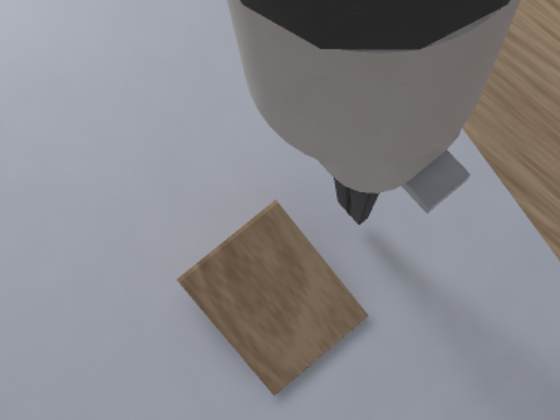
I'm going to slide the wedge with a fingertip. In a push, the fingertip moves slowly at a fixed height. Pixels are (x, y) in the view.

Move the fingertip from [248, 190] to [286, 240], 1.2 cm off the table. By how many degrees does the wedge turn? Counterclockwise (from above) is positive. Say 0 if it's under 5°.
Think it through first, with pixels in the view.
In the view, it goes mostly down.
The center of mass is at [263, 286].
The push's line passes right of the center of mass.
Pushing down, right of the center of mass, turns it clockwise.
Answer: -24
